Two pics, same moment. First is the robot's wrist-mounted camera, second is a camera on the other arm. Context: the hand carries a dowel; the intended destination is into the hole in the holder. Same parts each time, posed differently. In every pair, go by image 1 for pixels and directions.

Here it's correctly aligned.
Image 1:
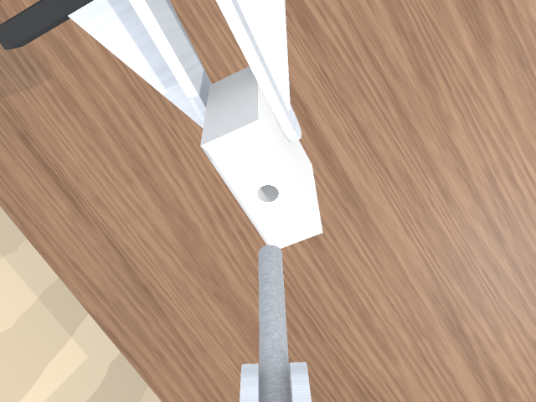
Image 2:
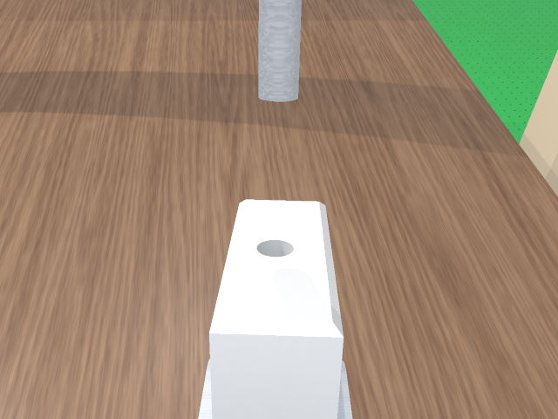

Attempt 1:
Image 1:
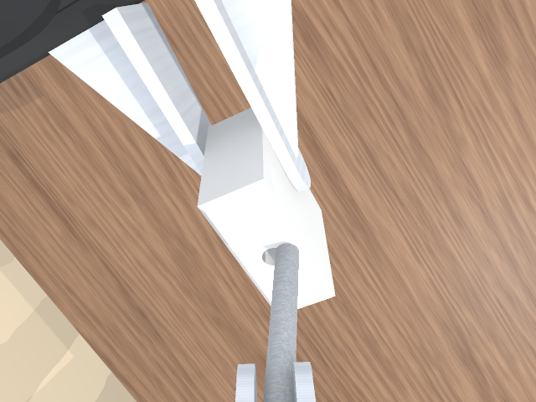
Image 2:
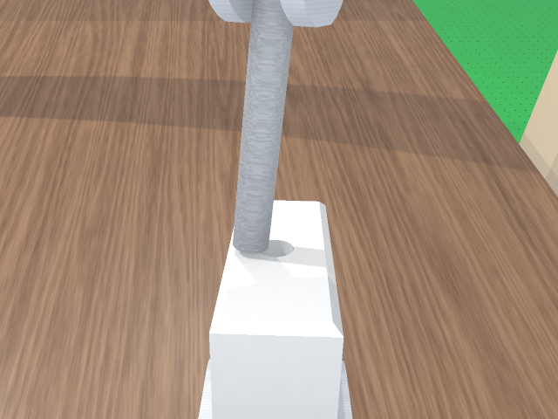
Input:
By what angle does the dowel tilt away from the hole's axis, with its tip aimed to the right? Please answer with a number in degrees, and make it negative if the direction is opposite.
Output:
5
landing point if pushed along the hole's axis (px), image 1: [287, 249]

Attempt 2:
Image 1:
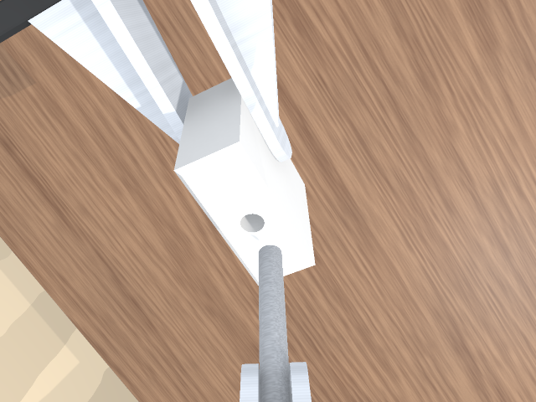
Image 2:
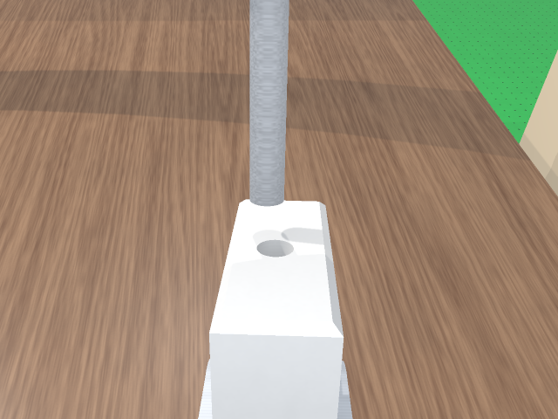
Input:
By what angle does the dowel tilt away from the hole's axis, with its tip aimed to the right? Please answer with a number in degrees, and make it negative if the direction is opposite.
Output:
0
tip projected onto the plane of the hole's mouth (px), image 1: [269, 237]
